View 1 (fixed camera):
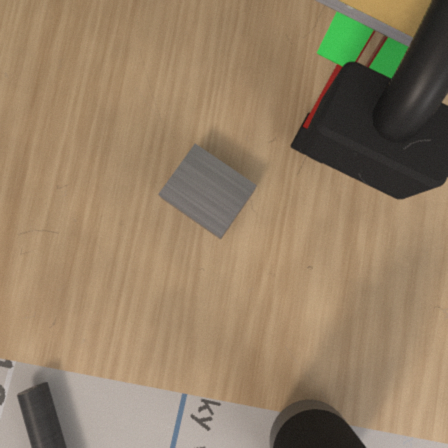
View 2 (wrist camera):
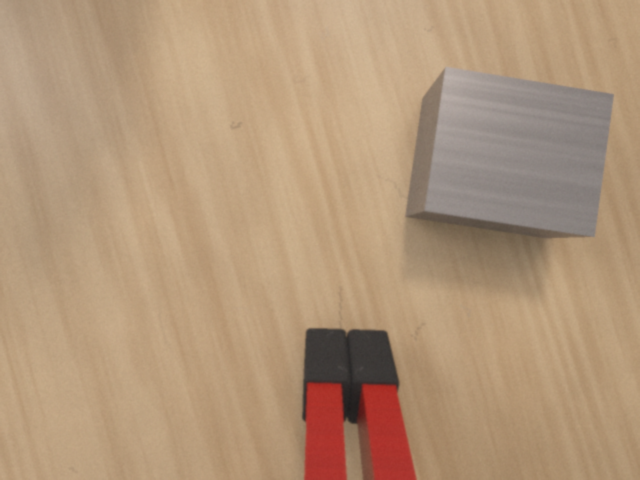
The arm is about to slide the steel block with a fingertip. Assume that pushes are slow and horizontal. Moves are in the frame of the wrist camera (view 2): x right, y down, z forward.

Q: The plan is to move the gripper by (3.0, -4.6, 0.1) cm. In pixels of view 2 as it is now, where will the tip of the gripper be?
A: (453, 183)

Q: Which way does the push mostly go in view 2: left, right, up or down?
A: up

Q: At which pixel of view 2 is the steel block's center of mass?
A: (500, 160)

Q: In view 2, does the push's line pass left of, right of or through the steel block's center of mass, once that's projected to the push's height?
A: Left of it

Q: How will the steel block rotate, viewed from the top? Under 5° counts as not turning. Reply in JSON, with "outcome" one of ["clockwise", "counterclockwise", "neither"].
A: {"outcome": "clockwise"}
